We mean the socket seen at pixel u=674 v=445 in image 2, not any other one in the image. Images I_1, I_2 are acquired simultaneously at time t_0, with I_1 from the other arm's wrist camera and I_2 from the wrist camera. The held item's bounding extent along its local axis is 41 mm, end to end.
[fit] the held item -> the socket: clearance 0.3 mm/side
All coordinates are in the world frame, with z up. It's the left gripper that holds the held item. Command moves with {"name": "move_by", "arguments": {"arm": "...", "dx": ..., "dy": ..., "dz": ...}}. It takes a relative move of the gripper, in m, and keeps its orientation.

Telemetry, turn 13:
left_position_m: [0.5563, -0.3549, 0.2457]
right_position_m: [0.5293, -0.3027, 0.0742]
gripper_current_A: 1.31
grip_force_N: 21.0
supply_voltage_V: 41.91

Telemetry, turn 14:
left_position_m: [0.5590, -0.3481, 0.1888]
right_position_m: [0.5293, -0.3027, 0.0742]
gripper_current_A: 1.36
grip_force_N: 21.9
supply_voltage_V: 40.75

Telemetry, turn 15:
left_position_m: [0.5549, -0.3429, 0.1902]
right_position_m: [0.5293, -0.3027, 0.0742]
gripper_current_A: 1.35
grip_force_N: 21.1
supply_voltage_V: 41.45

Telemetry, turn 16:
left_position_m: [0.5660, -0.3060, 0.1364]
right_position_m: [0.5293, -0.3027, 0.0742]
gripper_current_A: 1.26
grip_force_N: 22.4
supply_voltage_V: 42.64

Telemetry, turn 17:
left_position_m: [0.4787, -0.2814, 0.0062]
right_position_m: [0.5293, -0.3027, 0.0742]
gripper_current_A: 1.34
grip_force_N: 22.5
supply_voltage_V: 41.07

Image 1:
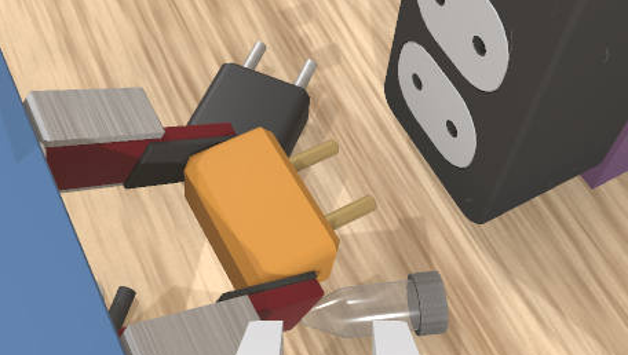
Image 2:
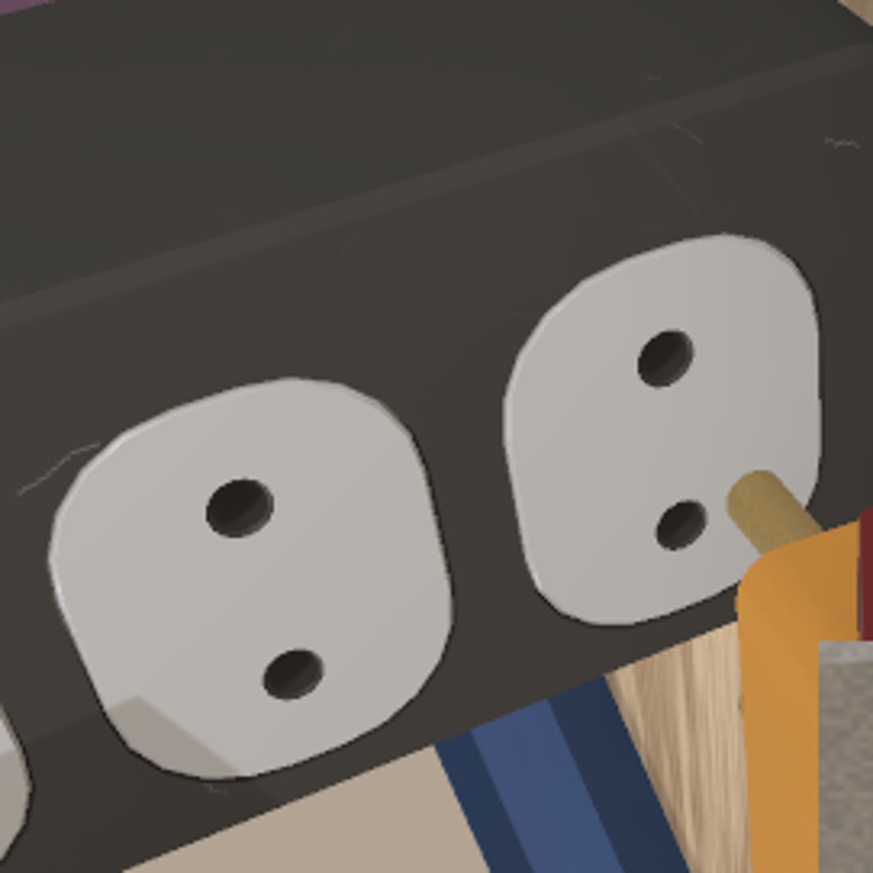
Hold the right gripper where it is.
{"name": "move_by", "arguments": {"arm": "right", "dx": 0.0000, "dy": 0.0000, "dz": 0.0000}}
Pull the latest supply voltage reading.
41.07 V
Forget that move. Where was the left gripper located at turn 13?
[0.5563, -0.3549, 0.2457]
